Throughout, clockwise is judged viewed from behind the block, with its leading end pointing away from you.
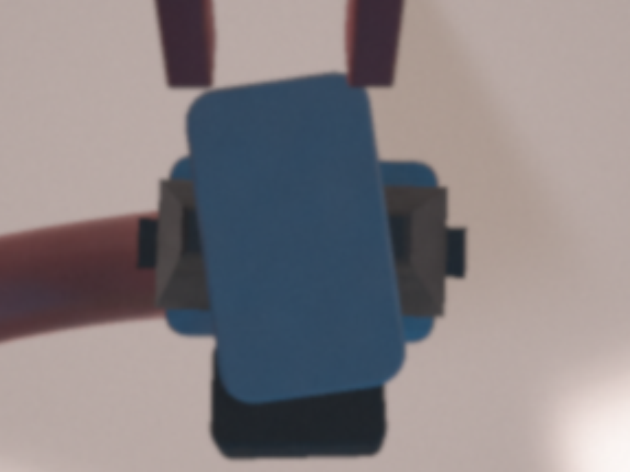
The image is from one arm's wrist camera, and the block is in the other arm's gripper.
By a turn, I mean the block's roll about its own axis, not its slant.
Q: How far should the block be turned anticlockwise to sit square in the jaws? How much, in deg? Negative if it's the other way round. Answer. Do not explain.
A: 10

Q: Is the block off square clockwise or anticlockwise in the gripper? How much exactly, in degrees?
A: Clockwise, 10°
